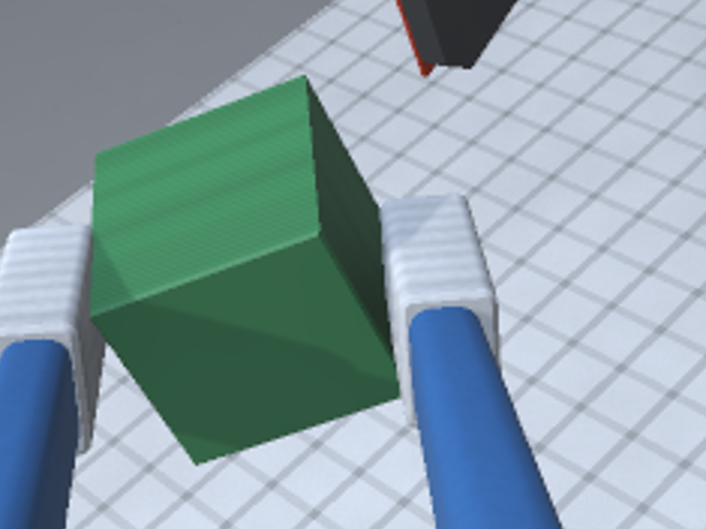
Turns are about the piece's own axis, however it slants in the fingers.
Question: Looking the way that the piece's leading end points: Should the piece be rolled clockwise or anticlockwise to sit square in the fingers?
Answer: clockwise
